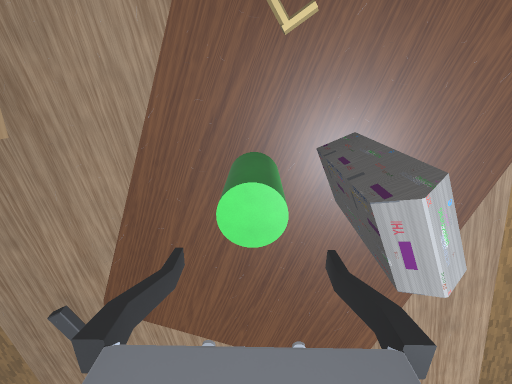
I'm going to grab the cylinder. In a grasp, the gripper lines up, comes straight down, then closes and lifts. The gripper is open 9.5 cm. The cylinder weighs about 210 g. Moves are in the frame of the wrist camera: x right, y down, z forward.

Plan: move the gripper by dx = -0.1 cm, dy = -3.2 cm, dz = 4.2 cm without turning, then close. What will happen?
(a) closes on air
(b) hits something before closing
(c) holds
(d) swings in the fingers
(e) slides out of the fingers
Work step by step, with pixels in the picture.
Open fingertips: [196, 205] and [311, 207]
Their height above the table: 7.9 cm
Way in: clear.
The fingers overlap it by 2.1 cm from their tips.
Width at the pads: 5.3 cm
Once gripped, the pads press on it head-on.
Weight: about 210 g
Center of mass: [253, 192], 0.2 cm horizontally from the middle of where it's gripped
The pads can hold that.
Answer: c
